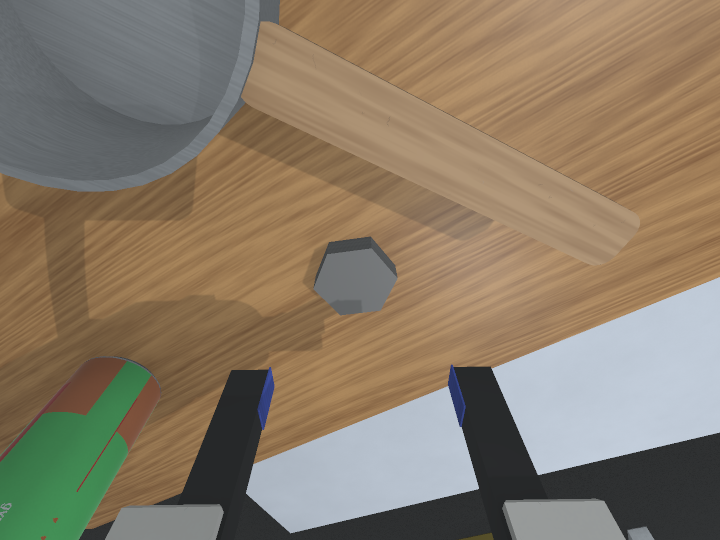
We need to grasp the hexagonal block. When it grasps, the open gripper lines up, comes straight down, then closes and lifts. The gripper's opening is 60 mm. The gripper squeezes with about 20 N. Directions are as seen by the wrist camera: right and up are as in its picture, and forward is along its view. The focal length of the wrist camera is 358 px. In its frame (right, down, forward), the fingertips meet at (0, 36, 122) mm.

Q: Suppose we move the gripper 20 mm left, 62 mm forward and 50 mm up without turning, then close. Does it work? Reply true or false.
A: false
